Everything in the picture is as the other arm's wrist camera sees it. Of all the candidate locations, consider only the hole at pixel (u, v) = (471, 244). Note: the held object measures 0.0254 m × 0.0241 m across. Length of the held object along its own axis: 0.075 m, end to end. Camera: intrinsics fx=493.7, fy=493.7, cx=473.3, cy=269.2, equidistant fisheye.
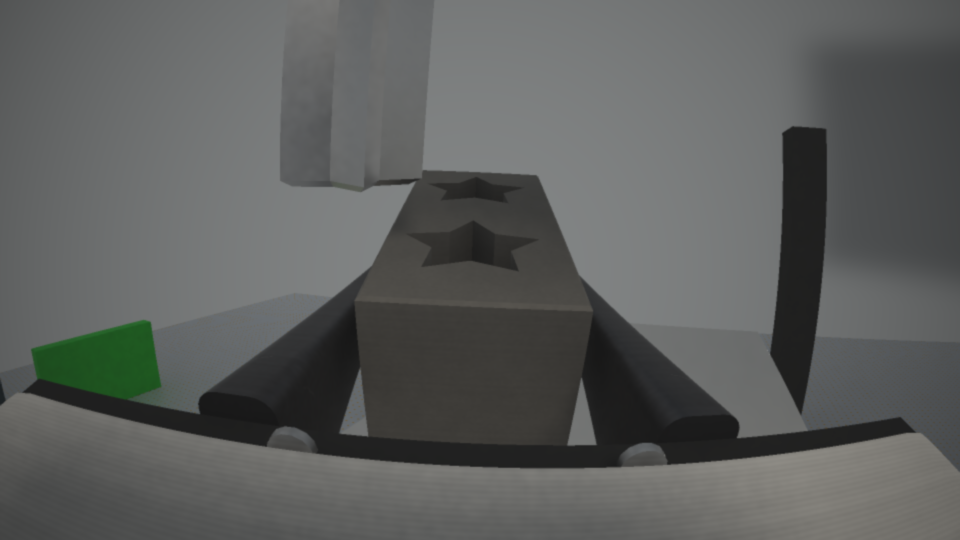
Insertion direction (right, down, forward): [-0.04, 0.91, 0.42]
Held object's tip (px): (348, 182)
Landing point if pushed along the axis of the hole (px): (351, 246)
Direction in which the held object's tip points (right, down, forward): [-0.07, 0.95, 0.31]
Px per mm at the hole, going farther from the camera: 2.0

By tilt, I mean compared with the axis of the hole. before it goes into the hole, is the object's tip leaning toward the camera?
yes

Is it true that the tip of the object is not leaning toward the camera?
No
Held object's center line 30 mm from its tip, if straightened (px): (346, 14)
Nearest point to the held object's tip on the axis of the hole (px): (474, 180)

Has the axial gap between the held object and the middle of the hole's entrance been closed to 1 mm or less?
No

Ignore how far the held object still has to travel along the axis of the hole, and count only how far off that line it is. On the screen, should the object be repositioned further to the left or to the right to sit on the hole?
It should be repositioned further to the right.

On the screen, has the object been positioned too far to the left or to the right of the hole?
It has been positioned too far to the left.
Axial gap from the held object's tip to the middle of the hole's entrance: 12.6 mm
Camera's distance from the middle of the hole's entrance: 9.5 cm

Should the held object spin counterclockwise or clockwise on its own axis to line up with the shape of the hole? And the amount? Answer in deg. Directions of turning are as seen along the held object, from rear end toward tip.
Counterclockwise, 11°
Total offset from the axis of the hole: 23.0 mm
